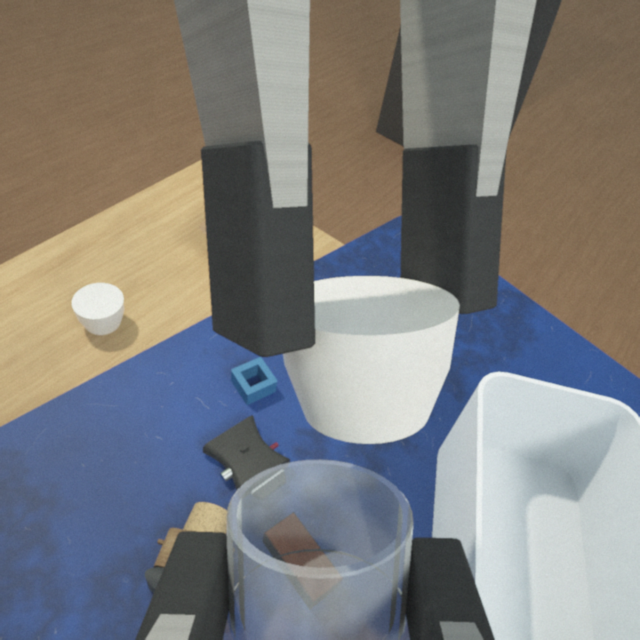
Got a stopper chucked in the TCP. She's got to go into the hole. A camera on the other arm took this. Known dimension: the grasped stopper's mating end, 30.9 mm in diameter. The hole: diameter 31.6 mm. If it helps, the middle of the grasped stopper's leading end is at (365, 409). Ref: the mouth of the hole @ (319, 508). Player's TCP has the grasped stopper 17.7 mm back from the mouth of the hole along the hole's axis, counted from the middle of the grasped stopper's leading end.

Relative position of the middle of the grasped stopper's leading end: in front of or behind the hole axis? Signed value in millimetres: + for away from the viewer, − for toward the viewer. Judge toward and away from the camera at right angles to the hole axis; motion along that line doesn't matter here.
+7.5

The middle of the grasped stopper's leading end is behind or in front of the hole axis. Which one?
Behind

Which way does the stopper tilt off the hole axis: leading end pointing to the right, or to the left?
Right

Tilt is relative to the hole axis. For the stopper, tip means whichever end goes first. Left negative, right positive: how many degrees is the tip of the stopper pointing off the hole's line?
2°

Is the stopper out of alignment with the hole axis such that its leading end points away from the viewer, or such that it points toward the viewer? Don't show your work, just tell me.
Away

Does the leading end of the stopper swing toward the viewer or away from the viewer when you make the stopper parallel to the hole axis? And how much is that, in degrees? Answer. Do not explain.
3 deg toward

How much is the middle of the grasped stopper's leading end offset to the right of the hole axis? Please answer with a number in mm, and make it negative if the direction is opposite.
+8.2

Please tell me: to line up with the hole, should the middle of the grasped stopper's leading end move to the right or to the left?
Left
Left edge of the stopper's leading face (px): (304, 408)
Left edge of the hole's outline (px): (238, 504)
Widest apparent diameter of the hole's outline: 166 px
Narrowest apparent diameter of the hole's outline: 103 px
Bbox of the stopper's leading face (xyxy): [304, 381, 428, 443]
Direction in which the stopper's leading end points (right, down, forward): [0.02, 0.94, 0.35]
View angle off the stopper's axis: 61 deg
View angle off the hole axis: 54 deg
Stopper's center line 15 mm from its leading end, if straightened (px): (369, 336)
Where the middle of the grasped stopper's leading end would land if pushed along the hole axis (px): (362, 487)
